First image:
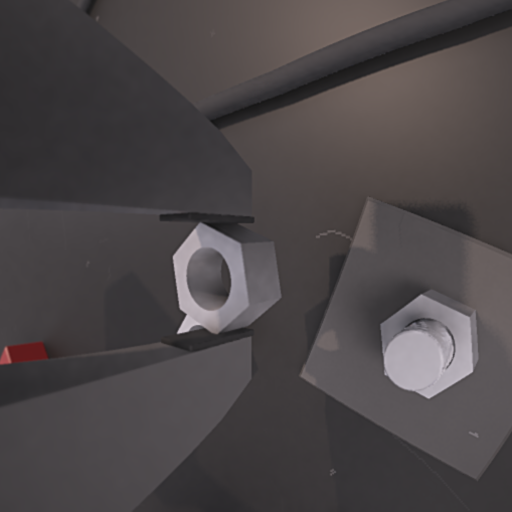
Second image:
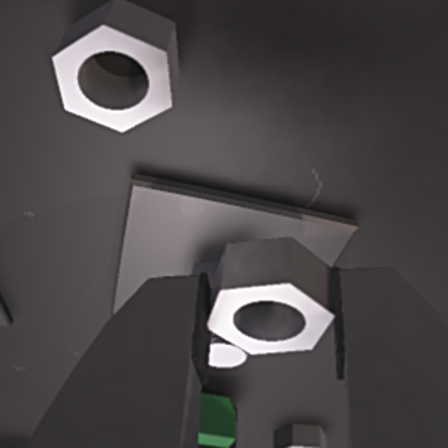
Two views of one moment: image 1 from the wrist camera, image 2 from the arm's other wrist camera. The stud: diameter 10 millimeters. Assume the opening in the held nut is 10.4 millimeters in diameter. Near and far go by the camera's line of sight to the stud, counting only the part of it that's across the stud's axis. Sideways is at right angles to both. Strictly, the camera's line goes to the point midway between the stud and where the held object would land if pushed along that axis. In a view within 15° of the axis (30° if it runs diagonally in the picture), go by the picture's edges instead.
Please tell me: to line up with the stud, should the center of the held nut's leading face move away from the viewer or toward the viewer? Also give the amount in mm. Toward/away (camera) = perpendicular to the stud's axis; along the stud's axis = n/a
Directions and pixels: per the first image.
23 mm toward
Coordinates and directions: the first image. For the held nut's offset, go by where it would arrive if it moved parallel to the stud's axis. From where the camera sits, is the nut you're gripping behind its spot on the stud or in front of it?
Behind
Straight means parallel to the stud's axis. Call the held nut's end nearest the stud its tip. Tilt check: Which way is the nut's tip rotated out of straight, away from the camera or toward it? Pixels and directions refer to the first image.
The tip is rotated 3° toward the camera.
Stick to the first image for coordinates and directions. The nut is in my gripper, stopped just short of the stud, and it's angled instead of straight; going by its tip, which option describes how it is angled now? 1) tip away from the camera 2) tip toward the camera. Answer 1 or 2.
2
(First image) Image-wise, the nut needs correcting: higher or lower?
Lower
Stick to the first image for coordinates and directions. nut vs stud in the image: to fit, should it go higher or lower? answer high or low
low
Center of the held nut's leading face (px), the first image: x=242, y=273
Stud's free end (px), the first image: x=412, y=361
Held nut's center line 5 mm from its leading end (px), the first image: x=222, y=276
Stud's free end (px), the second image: x=222, y=355
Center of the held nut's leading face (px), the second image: x=272, y=274
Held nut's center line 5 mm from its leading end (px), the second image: x=270, y=301
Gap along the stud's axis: 3 mm
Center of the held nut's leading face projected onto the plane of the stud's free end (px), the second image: x=272, y=257
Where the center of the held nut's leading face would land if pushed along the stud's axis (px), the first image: x=253, y=272
